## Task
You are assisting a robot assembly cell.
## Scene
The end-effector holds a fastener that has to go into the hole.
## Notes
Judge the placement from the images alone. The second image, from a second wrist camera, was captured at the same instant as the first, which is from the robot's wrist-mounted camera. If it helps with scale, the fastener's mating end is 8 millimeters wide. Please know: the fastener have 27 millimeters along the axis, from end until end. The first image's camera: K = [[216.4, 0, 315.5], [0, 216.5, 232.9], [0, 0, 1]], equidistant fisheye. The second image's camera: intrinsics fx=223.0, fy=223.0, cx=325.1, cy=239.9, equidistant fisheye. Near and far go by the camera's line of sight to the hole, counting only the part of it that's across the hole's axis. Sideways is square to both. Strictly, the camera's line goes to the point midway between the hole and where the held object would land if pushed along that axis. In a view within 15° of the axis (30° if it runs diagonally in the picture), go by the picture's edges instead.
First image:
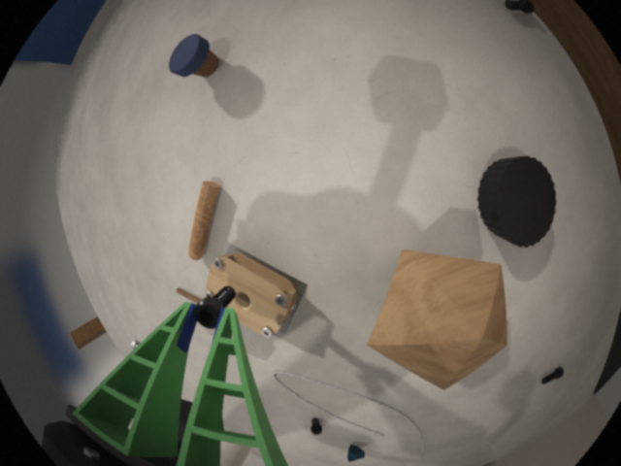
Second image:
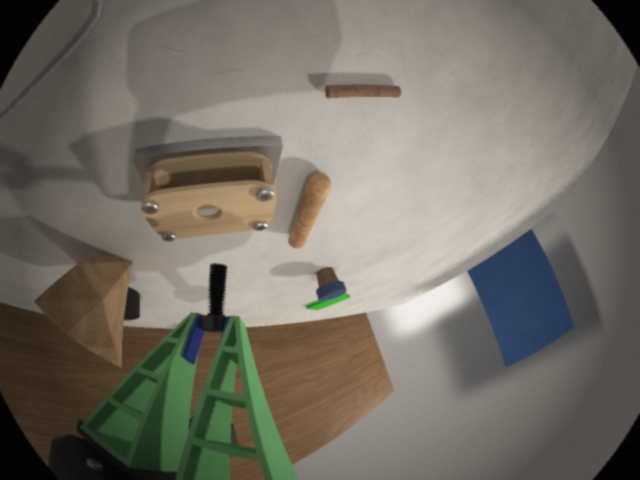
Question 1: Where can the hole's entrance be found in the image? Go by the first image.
(242, 301)
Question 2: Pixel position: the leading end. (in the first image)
(228, 292)
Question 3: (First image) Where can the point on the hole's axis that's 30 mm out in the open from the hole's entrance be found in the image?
(213, 323)
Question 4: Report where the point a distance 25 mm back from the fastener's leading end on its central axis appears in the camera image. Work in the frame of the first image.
(207, 314)
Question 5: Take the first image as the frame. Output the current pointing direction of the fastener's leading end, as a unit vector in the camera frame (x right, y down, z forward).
[-0.02, -0.10, 0.99]
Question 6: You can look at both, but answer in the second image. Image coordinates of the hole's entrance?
(207, 213)
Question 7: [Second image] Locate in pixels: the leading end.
(218, 265)
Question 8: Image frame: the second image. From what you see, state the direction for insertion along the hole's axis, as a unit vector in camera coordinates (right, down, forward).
[-0.26, -0.91, 0.33]
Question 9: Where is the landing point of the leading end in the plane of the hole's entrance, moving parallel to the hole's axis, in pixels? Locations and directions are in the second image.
(215, 227)
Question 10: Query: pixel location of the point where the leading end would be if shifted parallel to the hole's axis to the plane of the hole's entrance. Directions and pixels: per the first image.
(245, 282)
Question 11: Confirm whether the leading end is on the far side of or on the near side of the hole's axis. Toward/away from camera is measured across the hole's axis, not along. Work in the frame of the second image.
far side
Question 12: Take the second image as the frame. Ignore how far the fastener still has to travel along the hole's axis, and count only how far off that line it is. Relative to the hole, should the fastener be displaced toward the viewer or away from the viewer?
Toward the viewer
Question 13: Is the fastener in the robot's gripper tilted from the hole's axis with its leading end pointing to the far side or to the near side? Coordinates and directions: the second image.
near side
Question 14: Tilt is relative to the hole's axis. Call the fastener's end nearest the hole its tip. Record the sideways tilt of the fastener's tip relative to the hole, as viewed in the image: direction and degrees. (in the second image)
Right, 11°
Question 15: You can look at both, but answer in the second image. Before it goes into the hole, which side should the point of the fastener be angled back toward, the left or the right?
It should be angled back toward the left.
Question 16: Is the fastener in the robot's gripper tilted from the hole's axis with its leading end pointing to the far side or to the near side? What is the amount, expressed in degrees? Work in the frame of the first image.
far side, 10°
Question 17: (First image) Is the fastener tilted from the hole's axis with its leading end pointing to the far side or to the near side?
far side
